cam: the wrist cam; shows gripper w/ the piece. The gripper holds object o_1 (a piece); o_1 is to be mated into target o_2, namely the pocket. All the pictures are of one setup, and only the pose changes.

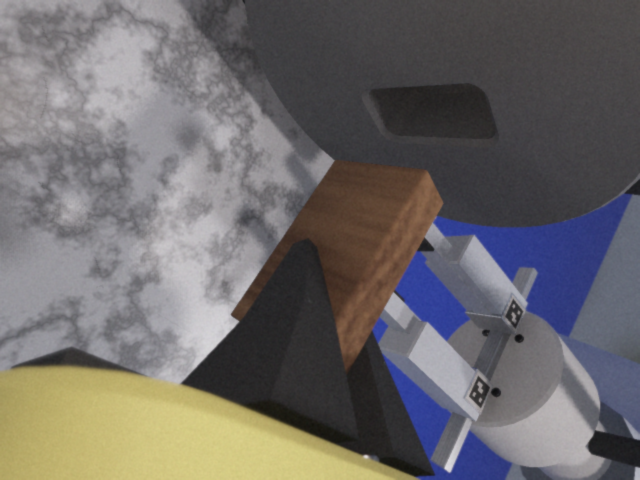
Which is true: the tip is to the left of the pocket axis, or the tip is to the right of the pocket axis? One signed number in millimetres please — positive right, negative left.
0.0
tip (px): [386, 180]
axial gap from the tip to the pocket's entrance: 28.9 mm

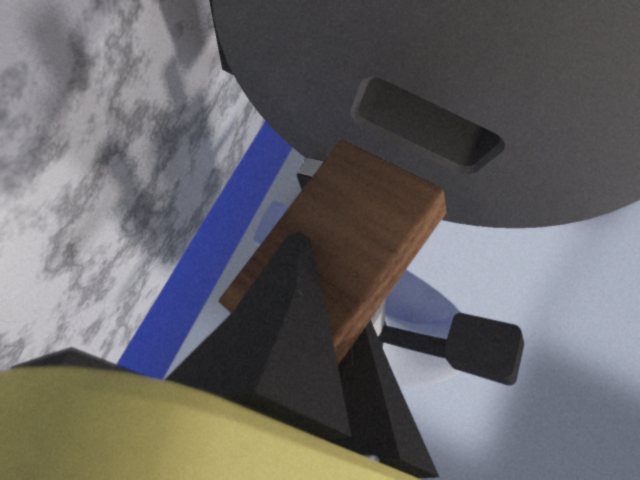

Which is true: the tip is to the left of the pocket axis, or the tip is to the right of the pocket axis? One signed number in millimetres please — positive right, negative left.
-2.9
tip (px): [392, 175]
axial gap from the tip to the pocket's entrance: 19.5 mm

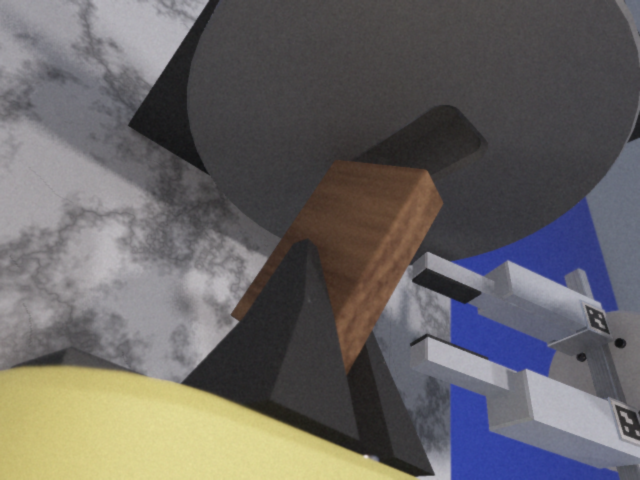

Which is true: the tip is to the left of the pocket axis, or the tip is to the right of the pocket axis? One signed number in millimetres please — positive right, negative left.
-7.2
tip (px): [386, 180]
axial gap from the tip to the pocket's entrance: 9.3 mm

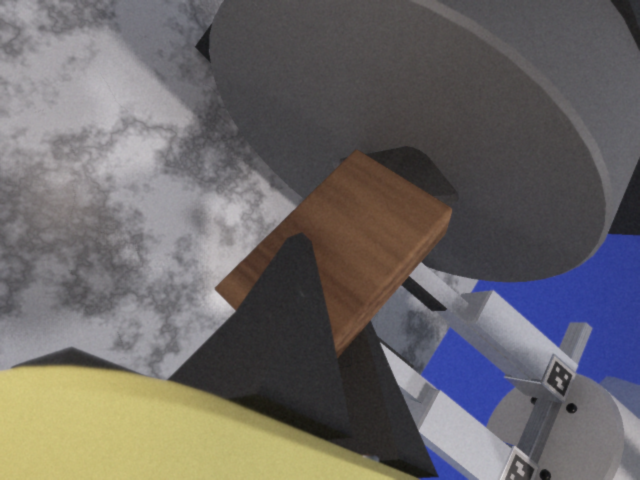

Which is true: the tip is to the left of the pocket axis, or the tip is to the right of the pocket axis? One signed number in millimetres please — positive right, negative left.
5.2
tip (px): [400, 190]
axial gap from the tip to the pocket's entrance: 5.5 mm

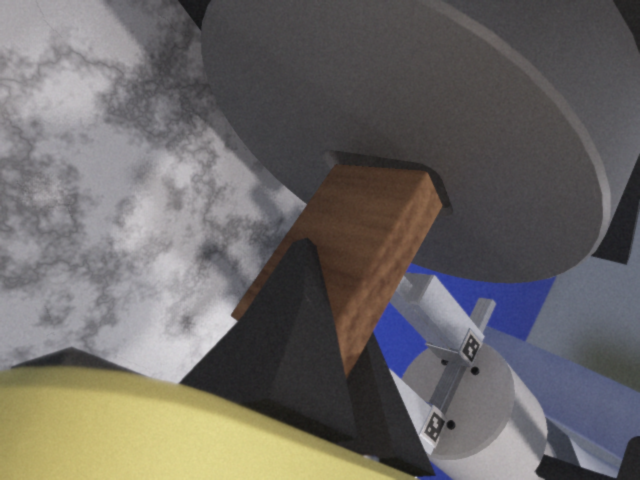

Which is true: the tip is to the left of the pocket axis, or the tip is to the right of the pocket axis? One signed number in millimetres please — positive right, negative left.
0.9
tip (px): [385, 183]
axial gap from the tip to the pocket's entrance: 2.4 mm

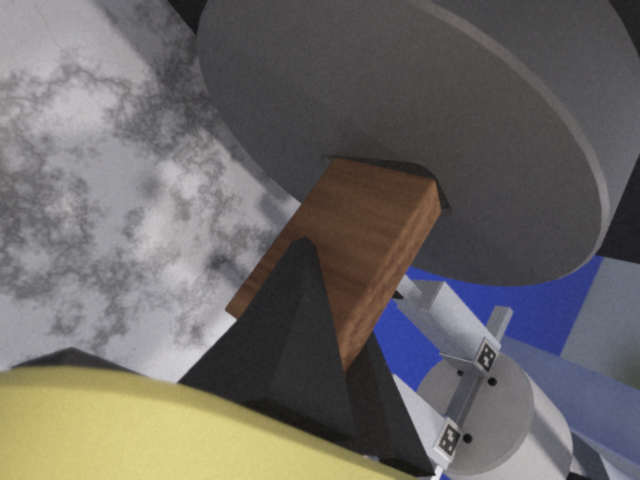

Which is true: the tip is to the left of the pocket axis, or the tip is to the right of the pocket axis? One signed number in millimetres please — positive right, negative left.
1.1
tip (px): [386, 183]
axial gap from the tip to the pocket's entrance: 0.8 mm

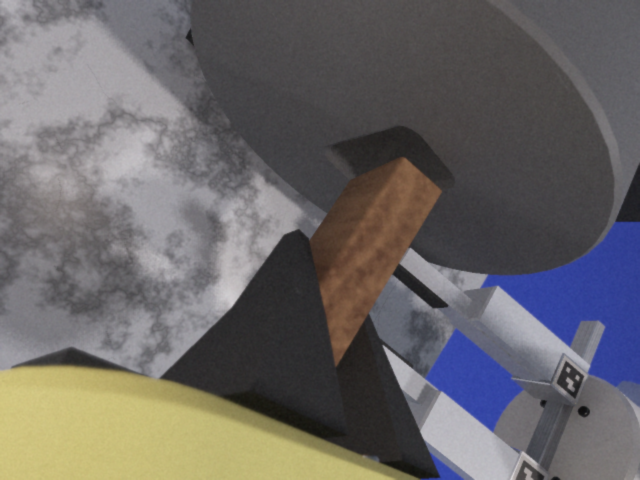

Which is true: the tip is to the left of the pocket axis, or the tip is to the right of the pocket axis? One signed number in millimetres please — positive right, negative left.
6.0
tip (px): [391, 184]
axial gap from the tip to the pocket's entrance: 3.3 mm

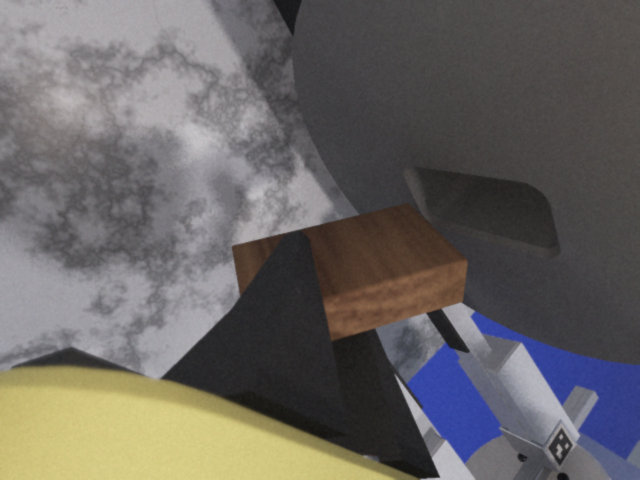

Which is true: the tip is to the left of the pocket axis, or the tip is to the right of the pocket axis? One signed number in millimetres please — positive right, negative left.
-0.7
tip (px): [433, 248]
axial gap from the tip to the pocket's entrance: 10.4 mm
